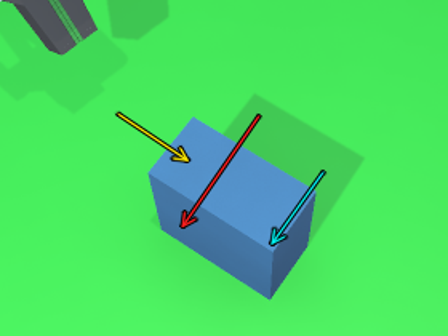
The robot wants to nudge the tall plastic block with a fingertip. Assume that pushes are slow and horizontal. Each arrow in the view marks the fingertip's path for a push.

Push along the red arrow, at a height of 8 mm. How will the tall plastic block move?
It slides, and turns counterclockwise by about 50° (seen from above).

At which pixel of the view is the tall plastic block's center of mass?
(232, 212)

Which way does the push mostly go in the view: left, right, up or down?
down

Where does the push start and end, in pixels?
From (258, 116) to (182, 226)
